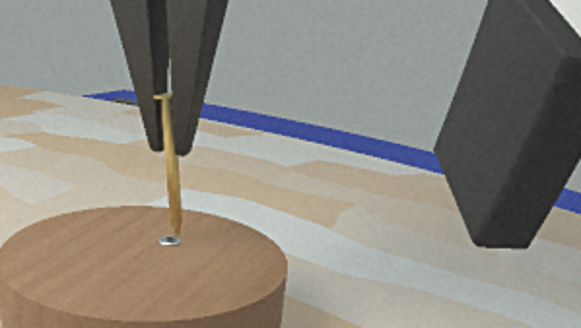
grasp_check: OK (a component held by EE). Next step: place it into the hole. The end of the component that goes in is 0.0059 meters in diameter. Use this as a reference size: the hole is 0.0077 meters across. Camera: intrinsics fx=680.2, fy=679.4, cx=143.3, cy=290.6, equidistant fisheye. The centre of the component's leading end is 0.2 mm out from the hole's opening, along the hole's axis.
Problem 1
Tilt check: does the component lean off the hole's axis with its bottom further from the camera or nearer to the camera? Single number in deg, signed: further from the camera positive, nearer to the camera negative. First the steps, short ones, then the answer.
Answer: If it were straight, the component would be seen about 69° from end-on
It's seen about 71° from end-on
Its top leans 71 - 69 = 2° further from the camera, so its bottom points nearer to the camera
Final answer: -2
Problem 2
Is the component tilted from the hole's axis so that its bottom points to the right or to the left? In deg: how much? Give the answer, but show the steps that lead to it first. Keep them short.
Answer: Bottom at (177, 237)
50 mm back along its center line: (169, 131)
If it were straight, that would be at (181, 131)
The difference has a component of 11.8 px to the left
At about 2.28 px/mm, that's 11.8 / 2.28 = 5.2 mm
Its top leans asin(5.2 / 50) = 6° that way, so its bottom points to the right
Final answer: 6° right
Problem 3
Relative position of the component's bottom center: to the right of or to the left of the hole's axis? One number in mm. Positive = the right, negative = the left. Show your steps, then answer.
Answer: Bottom at (177, 237), hole at (169, 239)
Gap along the axis ≈ 0.2 mm
Pushed straight in, it lands at (177, 238)
Its miss has a component of 7.9 px to the right
Scale that way ≈ 2.17 px/mm
Offset = 7.9 / 2.17 = 3.6 mm
Final answer: 3.6
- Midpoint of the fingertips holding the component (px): (170, 152)
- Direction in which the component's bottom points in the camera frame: [0.08, 0.91, 0.40]
